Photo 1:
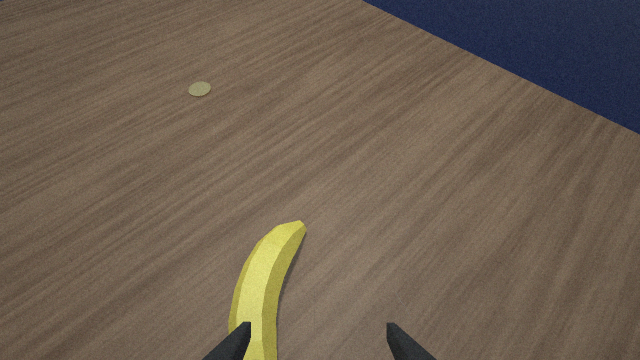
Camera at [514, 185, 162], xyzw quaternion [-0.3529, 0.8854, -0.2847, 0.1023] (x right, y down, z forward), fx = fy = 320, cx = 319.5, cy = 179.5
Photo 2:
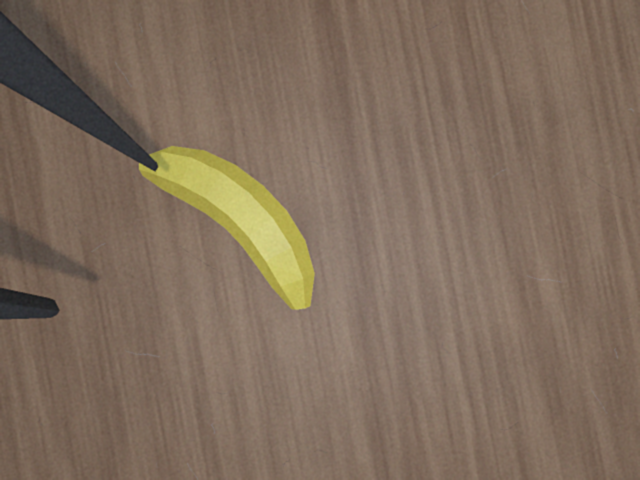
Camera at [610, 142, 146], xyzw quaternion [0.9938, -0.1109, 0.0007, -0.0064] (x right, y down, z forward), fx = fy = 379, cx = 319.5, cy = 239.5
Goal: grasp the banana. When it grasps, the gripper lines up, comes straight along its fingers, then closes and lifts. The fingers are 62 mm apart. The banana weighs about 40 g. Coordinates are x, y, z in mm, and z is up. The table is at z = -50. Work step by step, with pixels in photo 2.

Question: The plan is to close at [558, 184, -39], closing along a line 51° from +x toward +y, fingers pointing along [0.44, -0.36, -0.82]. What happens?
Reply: Open fingertips: [169, 239] and [226, 126]
Their height above the table: 11 mm
Way in: clear.
The fingers overlap it by 15 mm from their tips.
Width at the pads: 26 mm
Once gripped, the pads press on it head-on.
Weight: about 40 g
Center of mass: [238, 213]
The pads can hold that.
Answer: It's held firmly, and lifts cleanly.
